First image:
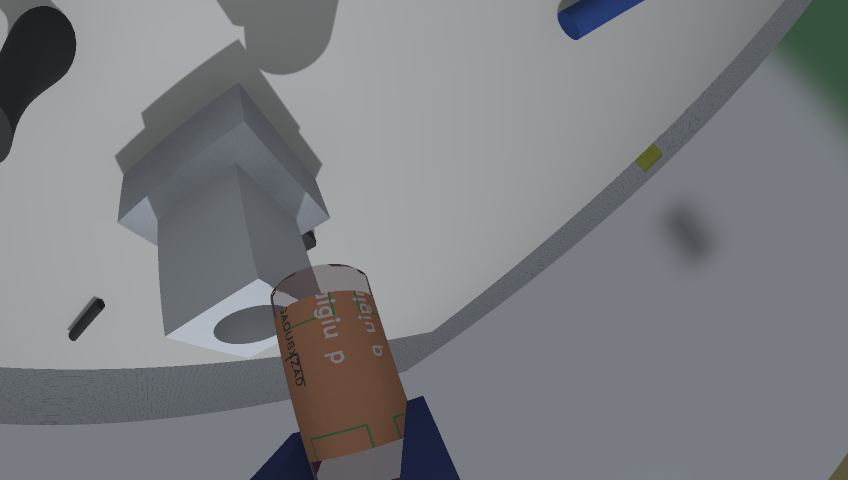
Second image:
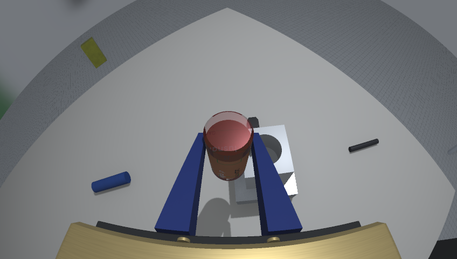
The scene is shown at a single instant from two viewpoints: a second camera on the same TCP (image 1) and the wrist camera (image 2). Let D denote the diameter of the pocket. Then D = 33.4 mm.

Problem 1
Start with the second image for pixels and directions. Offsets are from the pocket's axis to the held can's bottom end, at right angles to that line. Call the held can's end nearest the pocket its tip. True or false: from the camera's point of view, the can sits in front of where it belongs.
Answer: True
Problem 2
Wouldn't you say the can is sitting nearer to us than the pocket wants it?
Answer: Yes
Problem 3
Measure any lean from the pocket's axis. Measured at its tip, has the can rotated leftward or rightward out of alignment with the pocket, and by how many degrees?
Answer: Leftward, 6.7°
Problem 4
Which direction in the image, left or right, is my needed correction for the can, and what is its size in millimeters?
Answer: Right, 36 mm
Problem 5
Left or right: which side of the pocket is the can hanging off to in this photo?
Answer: left
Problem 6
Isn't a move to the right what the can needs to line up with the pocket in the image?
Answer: Yes
